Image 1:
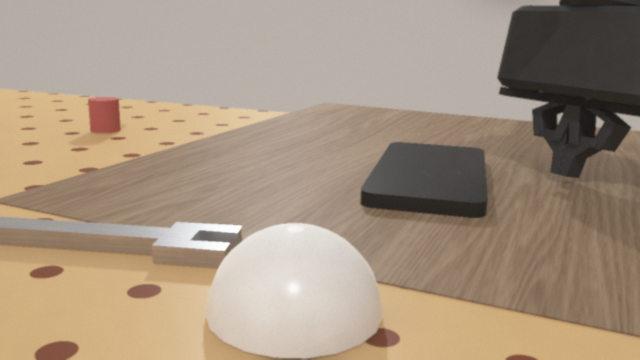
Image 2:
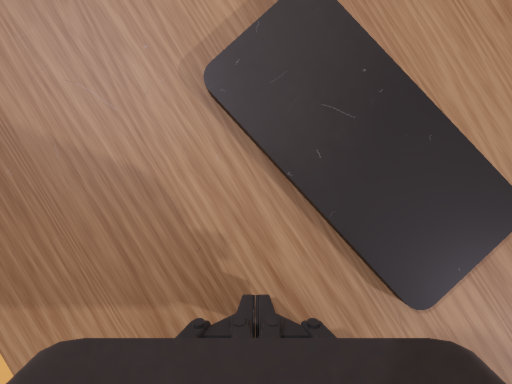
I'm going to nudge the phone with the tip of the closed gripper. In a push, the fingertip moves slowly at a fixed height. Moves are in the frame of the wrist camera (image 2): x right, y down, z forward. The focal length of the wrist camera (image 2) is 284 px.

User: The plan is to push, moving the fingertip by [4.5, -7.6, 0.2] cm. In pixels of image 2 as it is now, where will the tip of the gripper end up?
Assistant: [353, 146]

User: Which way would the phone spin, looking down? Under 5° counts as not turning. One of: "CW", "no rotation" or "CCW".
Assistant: no rotation
